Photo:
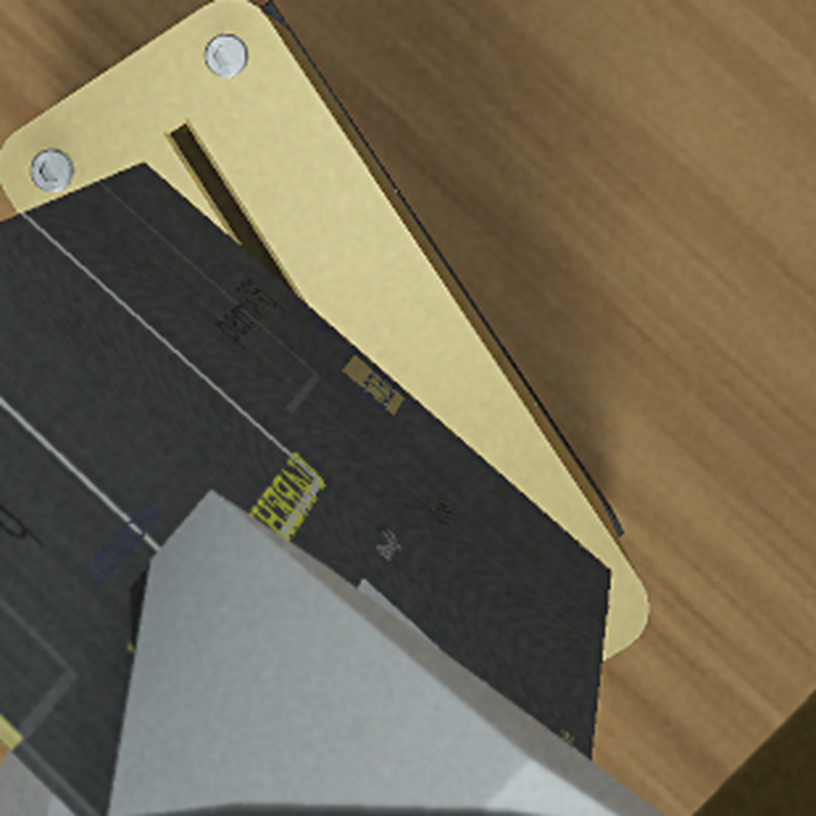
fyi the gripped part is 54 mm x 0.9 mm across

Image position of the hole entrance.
(327, 362)

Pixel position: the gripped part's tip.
(366, 361)

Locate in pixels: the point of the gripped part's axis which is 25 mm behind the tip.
(312, 433)

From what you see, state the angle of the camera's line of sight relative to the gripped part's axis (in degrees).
16

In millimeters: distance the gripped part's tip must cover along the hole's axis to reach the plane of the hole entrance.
Can't tell exactly from nearly end-on: about 1 to 21 mm. A look from the side would settle it.

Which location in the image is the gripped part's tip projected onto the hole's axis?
(319, 386)

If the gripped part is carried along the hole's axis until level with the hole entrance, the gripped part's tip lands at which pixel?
(370, 339)

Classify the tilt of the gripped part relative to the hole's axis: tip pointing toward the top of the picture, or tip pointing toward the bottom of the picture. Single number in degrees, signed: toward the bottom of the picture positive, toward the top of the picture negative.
-5

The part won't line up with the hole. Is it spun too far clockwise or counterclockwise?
It's spun 17° too far counterclockwise.

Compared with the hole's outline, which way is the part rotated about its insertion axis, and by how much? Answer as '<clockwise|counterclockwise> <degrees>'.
counterclockwise 17

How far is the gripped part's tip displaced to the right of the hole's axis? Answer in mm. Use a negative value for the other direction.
4.2

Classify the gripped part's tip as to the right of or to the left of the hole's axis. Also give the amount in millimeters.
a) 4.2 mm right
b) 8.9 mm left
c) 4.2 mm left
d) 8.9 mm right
a

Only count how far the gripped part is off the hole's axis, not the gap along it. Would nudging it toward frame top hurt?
Yes

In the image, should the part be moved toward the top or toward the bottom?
Bottom

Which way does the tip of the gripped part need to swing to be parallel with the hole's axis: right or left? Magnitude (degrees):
8° left
